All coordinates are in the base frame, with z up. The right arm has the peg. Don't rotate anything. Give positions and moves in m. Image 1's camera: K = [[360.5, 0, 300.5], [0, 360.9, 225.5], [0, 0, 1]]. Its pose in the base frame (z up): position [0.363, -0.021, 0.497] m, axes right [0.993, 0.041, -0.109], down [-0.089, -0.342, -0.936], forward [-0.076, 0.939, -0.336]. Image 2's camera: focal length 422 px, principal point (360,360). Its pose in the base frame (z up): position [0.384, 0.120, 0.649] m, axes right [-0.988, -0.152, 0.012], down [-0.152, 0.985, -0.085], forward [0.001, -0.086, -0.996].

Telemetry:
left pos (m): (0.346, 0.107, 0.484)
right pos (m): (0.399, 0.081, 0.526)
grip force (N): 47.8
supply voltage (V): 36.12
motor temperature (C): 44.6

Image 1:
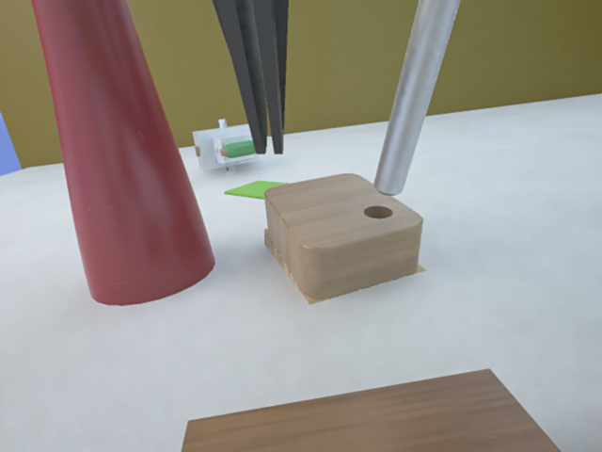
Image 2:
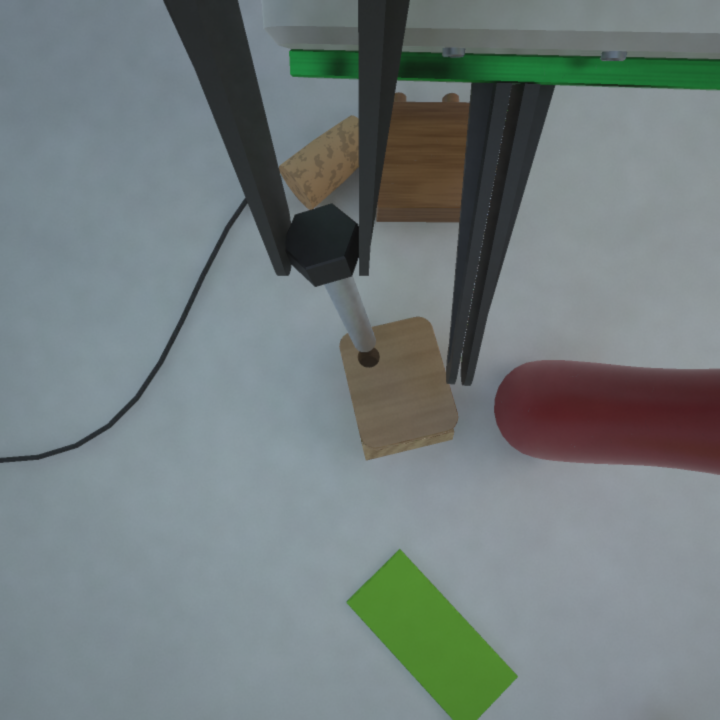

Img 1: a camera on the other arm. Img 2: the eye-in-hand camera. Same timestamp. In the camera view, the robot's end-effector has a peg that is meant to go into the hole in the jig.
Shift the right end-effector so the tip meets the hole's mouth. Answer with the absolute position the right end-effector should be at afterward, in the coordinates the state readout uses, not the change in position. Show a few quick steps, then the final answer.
Now at (0.399, 0.081, 0.526)
Move by (-0.002, 0.005, -0.009)
x: 0.399 - 0.002 = 0.397
y: 0.081 + 0.005 = 0.086
z: 0.526 - 0.009 = 0.517
Answer: (0.397, 0.086, 0.517)
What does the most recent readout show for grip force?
47.8 N
